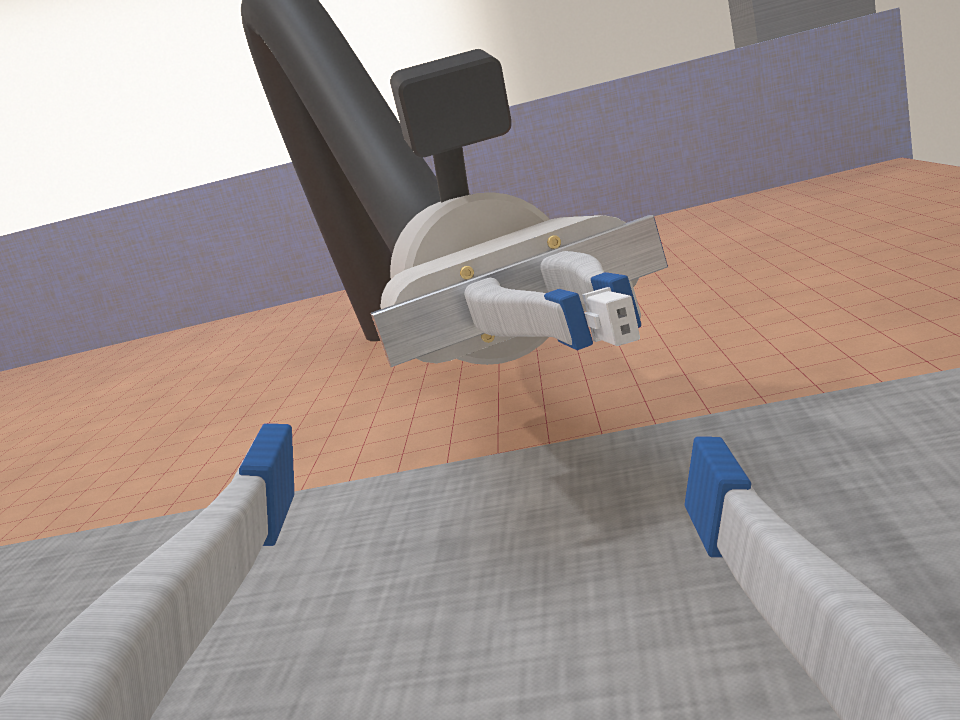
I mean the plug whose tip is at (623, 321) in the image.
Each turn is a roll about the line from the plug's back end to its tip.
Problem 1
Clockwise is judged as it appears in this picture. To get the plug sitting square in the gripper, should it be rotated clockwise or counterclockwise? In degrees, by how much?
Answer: Counterclockwise, 4 deg
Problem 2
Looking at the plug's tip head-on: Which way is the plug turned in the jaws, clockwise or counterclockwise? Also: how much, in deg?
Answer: Clockwise, 4 deg
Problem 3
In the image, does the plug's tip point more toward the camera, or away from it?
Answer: Toward
